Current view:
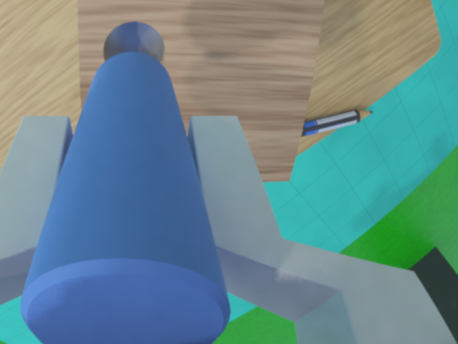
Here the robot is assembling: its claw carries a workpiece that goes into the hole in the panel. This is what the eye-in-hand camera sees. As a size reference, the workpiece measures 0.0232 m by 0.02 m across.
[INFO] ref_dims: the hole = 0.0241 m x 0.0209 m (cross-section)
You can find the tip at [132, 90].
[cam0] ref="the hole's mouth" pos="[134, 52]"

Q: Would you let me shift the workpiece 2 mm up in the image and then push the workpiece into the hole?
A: Yes. It's already straight, so go ahead.
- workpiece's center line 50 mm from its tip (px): [127, 232]
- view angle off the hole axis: 14 degrees
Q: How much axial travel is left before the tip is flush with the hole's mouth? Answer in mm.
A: Hard to tell from nearly end-on: roughly 22 to 34 mm. A look from the side would help.
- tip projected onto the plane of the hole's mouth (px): [133, 57]
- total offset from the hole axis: 2 mm
